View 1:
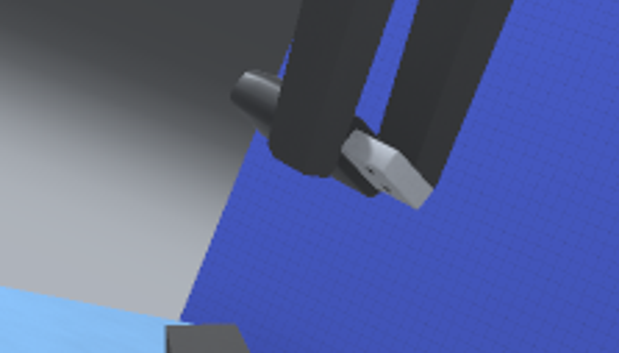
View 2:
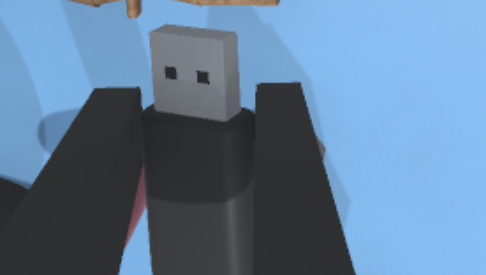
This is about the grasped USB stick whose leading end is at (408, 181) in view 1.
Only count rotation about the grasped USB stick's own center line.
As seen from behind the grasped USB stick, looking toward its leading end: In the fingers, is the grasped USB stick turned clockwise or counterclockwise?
Counterclockwise

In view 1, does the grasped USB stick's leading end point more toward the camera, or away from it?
Toward
